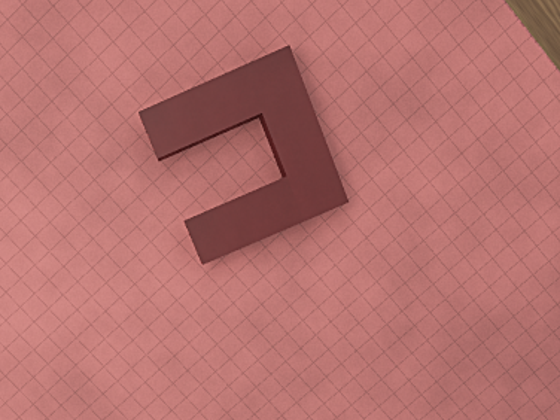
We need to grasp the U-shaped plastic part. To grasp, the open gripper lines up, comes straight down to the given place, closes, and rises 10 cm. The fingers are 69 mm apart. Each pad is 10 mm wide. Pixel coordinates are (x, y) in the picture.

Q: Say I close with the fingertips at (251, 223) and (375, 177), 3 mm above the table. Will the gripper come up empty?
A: Yes
